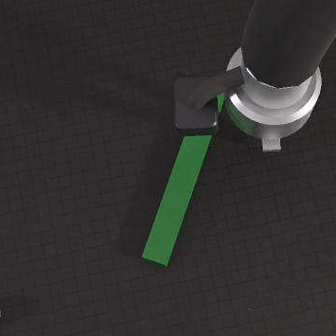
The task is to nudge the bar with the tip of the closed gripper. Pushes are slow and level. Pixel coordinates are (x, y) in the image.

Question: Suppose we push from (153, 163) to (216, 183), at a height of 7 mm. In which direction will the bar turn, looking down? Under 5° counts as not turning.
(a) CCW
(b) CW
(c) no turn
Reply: a
